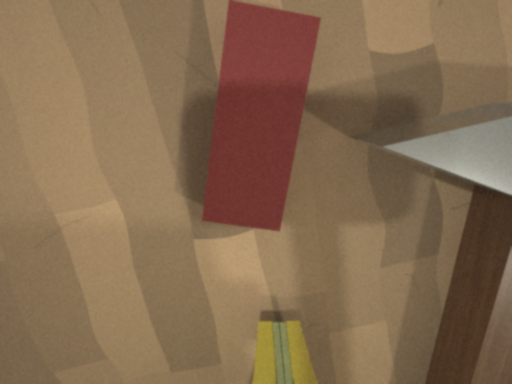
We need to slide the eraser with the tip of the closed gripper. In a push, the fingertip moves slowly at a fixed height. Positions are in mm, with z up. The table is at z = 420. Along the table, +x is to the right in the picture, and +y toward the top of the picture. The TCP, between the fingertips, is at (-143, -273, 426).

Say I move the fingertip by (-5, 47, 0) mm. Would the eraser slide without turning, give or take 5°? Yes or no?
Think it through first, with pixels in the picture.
The push goes from (277, 334) to (265, 206).
In the picture, it goes mostly up.
The center of mass is at (256, 125).
The push's line passes through the center of mass.
Pushing up, through the center of mass, slides it with almost no turn.
Answer: Yes

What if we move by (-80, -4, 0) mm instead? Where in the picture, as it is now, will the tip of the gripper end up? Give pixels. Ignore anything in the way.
(47, 349)
